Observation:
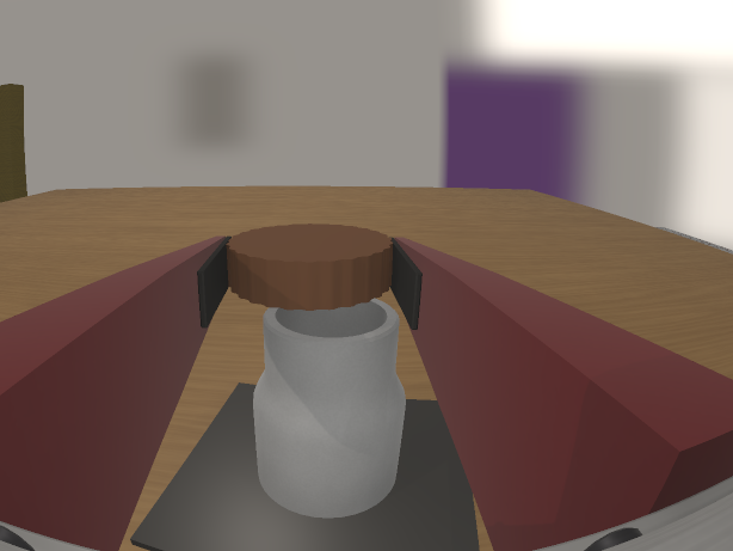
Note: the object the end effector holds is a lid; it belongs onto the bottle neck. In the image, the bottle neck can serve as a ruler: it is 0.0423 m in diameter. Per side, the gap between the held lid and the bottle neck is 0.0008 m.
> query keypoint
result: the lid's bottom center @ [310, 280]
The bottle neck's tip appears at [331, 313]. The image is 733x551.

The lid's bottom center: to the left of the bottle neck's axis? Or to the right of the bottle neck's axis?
left
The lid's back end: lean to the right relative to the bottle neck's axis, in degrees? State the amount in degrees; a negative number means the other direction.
0
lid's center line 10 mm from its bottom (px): [309, 248]
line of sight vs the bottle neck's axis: 67 degrees
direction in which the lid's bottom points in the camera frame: [0.01, 0.98, 0.19]
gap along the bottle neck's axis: 10.2 mm
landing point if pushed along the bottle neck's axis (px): [309, 311]
